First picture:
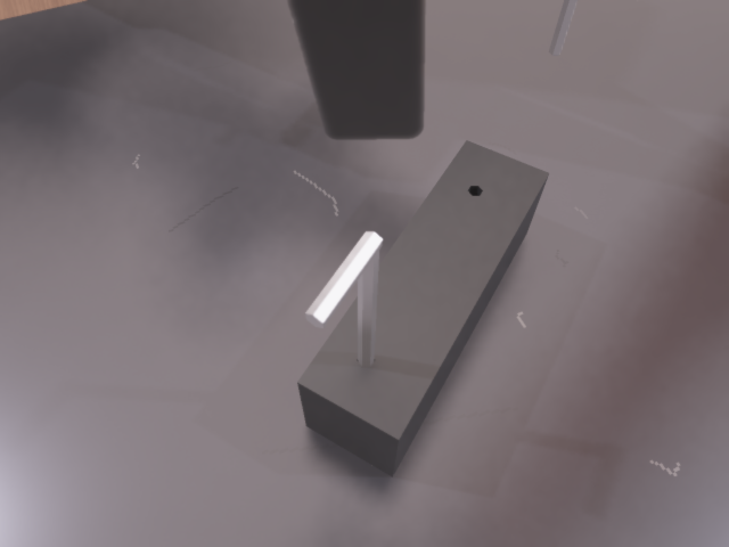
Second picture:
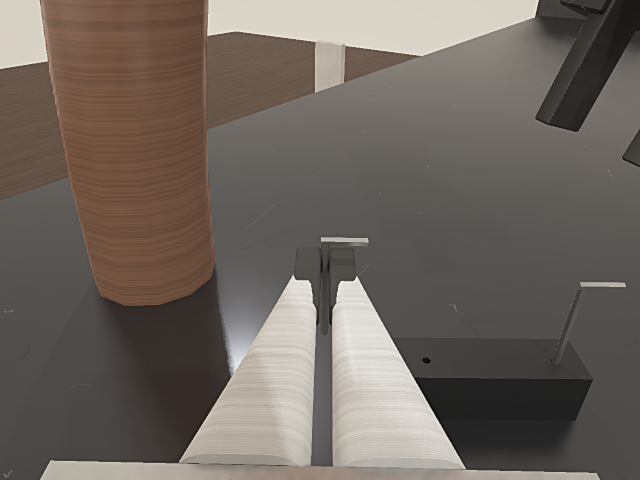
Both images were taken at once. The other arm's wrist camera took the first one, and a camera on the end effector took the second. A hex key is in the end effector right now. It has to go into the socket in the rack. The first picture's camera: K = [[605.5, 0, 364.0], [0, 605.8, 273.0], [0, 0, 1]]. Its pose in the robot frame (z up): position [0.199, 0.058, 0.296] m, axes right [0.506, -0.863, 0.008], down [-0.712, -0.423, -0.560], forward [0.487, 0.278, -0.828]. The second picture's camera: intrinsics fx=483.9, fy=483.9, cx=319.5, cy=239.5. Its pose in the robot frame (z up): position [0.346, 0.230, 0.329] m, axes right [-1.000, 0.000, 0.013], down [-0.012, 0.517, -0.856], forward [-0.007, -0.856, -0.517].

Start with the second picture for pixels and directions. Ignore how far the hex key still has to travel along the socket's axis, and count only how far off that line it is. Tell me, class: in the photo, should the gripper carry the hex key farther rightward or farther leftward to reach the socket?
It should carry it farther rightward.

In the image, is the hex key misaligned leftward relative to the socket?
Yes

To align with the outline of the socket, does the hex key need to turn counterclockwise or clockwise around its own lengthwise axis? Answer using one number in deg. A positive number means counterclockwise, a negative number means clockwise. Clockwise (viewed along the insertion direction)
1.1

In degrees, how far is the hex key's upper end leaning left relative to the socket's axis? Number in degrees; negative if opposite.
0.3

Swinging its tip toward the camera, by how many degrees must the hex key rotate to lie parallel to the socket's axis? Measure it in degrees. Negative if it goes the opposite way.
0.1
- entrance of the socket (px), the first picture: (475, 190)
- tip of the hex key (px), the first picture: (554, 52)
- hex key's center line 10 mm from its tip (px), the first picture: (565, 17)
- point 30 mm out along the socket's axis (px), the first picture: (498, 92)
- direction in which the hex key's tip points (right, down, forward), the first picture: [-0.01, 0.56, 0.83]
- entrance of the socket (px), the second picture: (426, 360)
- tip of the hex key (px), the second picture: (323, 332)
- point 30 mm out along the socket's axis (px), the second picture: (436, 303)
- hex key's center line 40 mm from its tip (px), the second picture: (325, 247)
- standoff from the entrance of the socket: 13.5 mm
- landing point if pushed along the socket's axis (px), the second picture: (323, 357)
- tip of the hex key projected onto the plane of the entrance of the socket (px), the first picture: (541, 94)

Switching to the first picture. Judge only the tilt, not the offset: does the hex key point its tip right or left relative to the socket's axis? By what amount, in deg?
0.0°

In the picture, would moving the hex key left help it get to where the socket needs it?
Yes

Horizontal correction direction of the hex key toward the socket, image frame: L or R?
L
